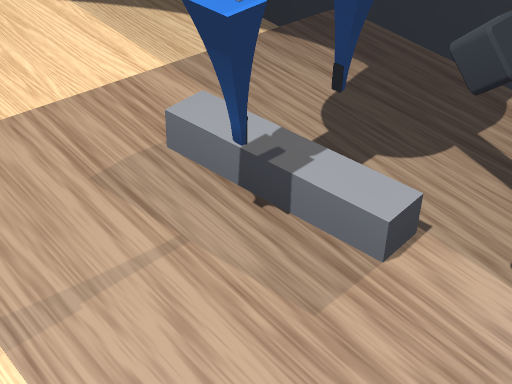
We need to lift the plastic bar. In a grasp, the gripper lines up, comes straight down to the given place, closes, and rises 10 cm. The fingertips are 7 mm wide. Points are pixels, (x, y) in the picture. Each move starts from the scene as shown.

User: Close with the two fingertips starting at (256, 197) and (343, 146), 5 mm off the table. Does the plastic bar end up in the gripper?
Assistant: Yes.

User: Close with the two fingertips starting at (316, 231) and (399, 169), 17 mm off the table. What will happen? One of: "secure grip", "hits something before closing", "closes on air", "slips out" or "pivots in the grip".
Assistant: secure grip

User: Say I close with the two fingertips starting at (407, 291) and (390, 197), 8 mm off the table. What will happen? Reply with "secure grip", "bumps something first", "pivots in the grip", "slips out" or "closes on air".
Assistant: slips out

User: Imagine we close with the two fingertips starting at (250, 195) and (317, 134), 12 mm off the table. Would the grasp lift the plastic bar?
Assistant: Yes

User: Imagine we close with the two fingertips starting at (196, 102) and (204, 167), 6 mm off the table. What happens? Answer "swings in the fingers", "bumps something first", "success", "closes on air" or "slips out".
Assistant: slips out

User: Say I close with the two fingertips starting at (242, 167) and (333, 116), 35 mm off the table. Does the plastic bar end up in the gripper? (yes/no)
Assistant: no

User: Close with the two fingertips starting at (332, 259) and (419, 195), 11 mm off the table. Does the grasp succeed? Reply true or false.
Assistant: true

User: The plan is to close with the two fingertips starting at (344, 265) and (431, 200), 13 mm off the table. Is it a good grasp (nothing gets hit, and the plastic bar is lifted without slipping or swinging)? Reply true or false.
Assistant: true

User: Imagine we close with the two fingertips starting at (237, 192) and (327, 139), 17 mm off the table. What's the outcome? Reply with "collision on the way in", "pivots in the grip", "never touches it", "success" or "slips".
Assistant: success
